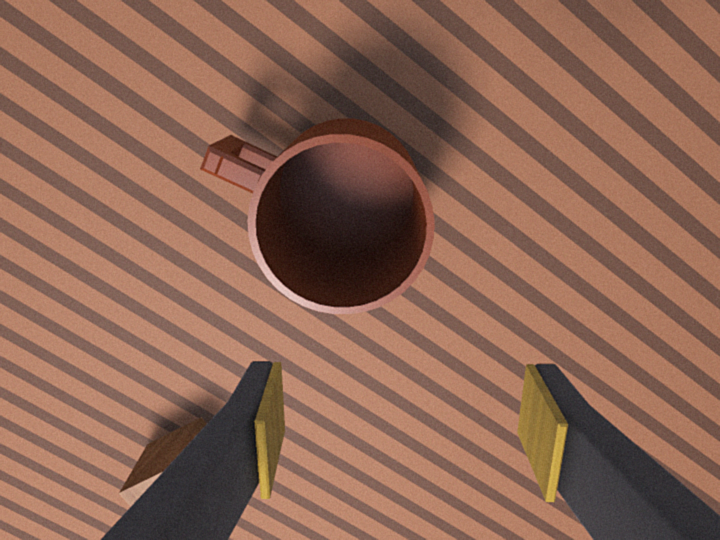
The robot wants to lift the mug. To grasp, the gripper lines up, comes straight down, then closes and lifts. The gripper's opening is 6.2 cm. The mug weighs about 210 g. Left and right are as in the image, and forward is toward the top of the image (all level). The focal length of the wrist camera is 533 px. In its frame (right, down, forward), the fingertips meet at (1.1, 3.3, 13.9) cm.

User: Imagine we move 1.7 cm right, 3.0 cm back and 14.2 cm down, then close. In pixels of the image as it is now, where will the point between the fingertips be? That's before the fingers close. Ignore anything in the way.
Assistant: (416, 291)

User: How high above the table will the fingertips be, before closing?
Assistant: 4.8 cm

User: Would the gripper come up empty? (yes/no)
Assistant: yes

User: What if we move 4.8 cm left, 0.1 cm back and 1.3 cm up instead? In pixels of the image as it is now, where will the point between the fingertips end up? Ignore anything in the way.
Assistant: (206, 431)

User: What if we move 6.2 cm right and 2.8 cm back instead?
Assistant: (621, 483)

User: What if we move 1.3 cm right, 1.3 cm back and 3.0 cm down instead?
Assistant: (436, 380)

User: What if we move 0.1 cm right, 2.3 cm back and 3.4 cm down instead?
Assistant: (397, 397)
